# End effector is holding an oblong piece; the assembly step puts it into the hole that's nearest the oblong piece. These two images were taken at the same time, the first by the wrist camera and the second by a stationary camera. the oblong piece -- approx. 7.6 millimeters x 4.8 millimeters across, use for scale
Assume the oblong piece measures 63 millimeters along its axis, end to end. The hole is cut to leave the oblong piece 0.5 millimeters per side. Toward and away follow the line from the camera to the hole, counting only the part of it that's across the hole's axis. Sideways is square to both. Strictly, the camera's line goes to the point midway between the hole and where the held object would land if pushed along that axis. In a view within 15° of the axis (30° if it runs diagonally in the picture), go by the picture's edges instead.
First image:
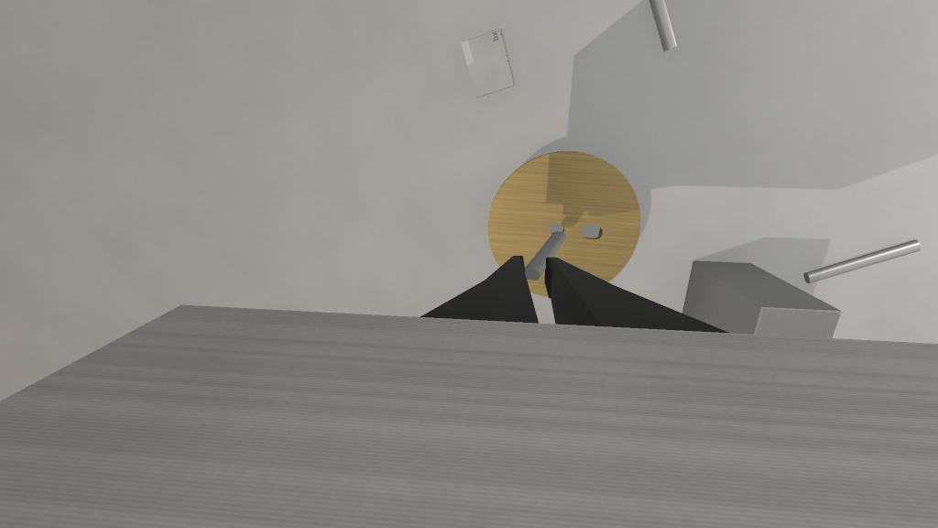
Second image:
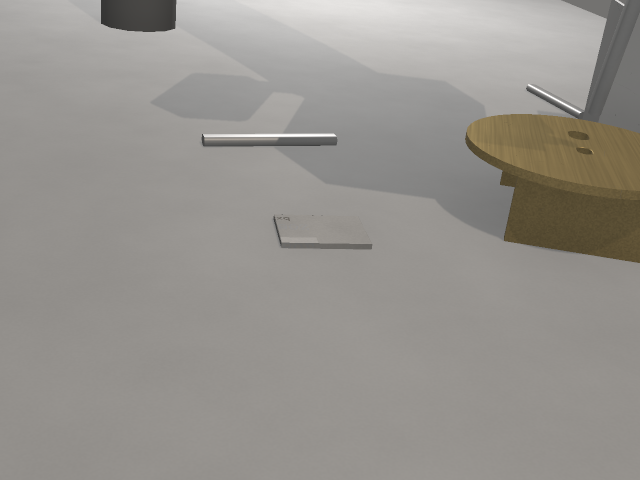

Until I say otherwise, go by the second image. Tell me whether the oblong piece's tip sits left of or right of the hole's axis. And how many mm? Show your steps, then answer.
Tip at (594, 110), hole at (584, 150)
Gap along the axis ≈ 15.9 mm
Pushed straight in, it lands at (584, 151)
Its miss has a component of 0.6 px left
Scale that way ≈ 2.72 px/mm
Offset = 0.6 / 2.72 = 0.2 mm
Answer: Left, 0.2 mm
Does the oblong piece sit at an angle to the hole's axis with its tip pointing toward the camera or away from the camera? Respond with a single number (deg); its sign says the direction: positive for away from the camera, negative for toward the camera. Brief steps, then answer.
If it were straight, the oblong piece would be seen about 77° from end-on
It's seen about 60° from end-on
Its tail end leans 77 - 60 = 17° toward the camera, so its tip points away from the camera
Answer: 17
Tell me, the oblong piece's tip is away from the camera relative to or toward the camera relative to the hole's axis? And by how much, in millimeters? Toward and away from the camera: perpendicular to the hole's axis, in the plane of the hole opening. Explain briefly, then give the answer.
The second image: tip at (594, 110), hole at (584, 150)
The first image: tip at (559, 235), hole at (556, 229)
Let g be the gap along the axis, d the offset away from the second image's camera, and s the offset to the right in the second image
s ≈ -0.2 mm
In the second image it looks 15.1 mm out along the axis: 0.96 g + 0.27 d = 15.1
In the first image it looks -0.3 mm across the axis (right is positive): 0.71 d - 0.7 s = -0.3
Solving: g = 15.9 mm, d = -0.6 mm
Answer: Toward, 0.6 mm
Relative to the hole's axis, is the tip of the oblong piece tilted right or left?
Left
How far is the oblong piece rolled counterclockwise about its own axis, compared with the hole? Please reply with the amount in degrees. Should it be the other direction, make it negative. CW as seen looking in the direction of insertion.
3
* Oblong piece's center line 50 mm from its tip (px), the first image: (538, 264)
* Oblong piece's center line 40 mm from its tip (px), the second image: (630, 12)
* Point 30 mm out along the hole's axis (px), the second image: (604, 73)
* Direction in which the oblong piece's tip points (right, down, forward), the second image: [-0.07, 0.73, 0.68]
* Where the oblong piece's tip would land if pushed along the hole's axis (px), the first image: (555, 229)
